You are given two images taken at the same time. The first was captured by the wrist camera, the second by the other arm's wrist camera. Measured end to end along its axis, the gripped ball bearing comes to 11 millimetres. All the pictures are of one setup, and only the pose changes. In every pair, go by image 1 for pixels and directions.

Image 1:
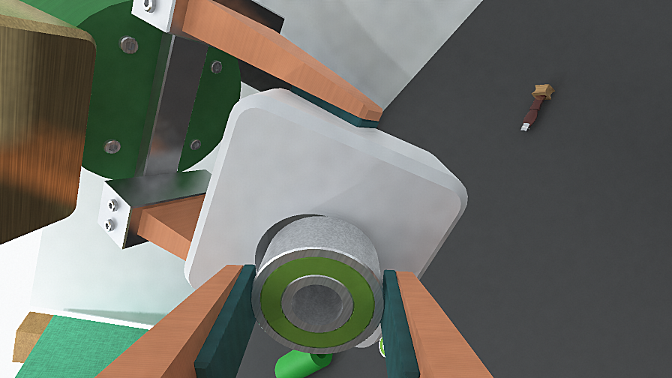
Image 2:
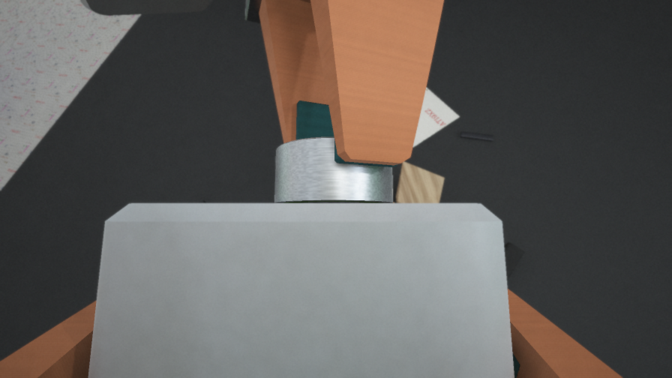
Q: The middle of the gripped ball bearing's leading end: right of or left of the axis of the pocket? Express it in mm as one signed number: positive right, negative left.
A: 2.3

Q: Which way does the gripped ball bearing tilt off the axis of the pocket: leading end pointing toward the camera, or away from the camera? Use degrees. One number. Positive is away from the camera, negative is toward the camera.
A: 0

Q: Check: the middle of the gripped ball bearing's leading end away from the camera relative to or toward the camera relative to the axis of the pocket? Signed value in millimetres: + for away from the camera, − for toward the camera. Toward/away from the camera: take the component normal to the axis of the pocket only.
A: -1.0

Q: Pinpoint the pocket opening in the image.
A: [311, 265]

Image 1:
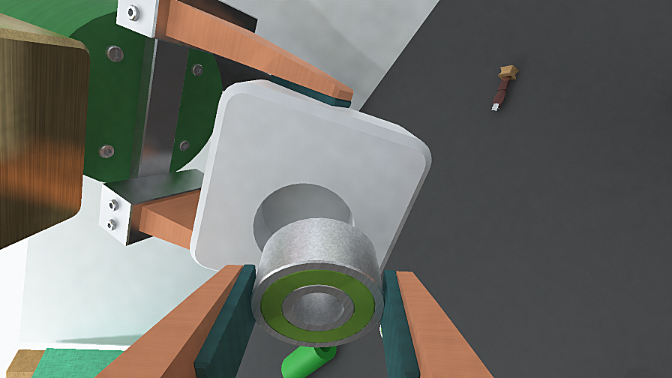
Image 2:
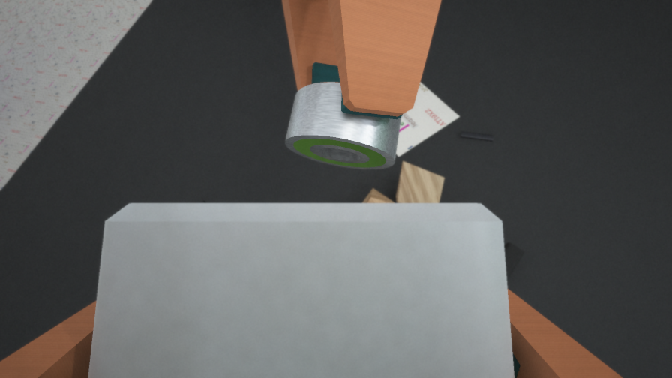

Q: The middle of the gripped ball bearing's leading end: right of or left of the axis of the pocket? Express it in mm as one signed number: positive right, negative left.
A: 4.1

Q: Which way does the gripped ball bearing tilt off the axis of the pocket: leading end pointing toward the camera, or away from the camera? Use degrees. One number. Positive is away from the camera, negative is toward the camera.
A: -11

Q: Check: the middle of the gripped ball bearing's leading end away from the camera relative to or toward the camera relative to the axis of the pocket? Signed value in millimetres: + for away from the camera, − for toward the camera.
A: 0.8

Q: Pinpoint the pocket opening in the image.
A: [304, 230]

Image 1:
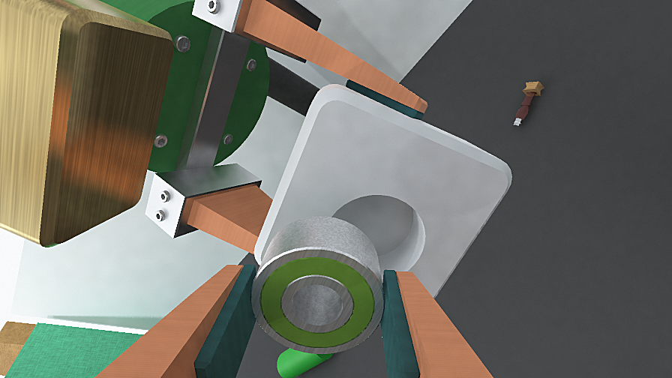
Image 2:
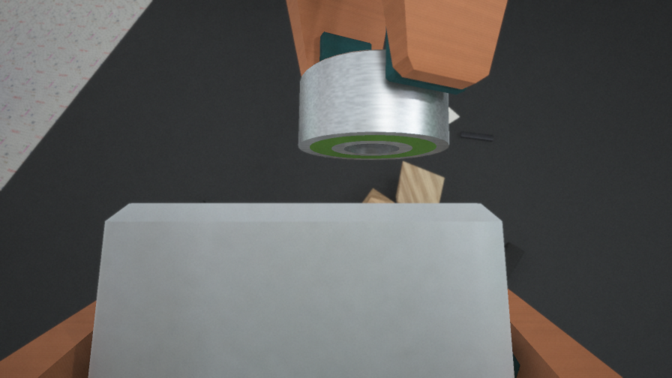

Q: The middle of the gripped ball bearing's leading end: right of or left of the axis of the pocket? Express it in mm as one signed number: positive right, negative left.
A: -13.1

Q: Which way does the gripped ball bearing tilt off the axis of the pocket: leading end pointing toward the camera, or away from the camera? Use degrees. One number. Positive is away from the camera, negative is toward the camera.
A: 0

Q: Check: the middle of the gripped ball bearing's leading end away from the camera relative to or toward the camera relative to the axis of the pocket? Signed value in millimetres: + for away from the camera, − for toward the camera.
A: -1.5

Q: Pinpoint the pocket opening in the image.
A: [374, 241]
